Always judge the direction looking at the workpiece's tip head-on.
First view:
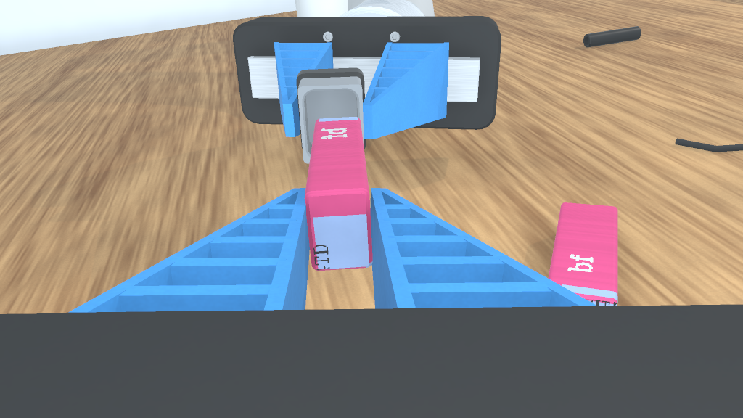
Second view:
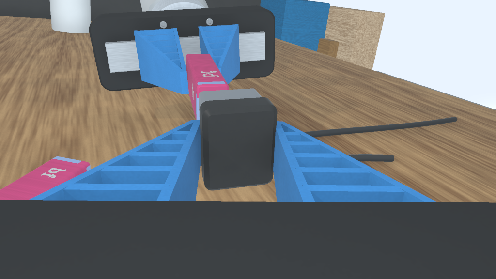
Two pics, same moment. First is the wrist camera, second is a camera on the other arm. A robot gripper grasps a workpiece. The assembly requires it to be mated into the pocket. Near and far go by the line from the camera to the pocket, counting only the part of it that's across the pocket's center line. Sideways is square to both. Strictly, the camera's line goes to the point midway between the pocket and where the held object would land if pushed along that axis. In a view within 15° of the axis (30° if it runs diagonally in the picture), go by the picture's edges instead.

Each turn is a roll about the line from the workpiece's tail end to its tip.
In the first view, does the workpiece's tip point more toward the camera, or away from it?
Away
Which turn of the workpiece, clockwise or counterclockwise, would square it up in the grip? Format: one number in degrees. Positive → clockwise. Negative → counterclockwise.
-4
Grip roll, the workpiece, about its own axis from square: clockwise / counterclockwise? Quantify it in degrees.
Clockwise, 4°
